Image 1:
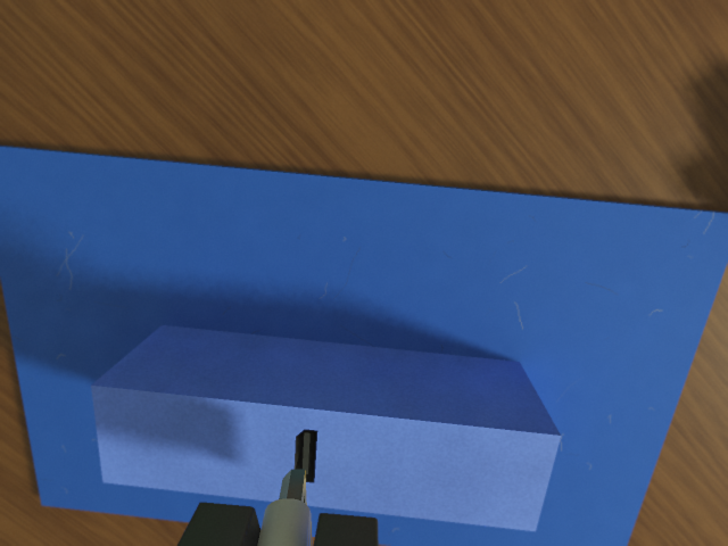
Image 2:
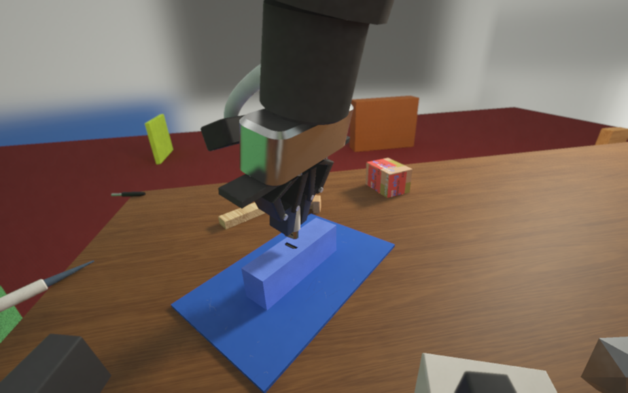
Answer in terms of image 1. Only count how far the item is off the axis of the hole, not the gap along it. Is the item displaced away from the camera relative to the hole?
Yes

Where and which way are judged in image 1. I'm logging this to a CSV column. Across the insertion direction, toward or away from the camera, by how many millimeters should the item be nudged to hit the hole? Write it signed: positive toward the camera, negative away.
1.1

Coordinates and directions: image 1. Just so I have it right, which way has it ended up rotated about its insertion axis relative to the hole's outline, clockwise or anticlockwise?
Anticlockwise

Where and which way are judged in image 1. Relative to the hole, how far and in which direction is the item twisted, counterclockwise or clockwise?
It's twisted 4.7° counterclockwise.

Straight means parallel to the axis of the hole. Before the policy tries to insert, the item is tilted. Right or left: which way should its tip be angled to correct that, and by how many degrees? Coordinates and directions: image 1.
Right, 5.1 degrees
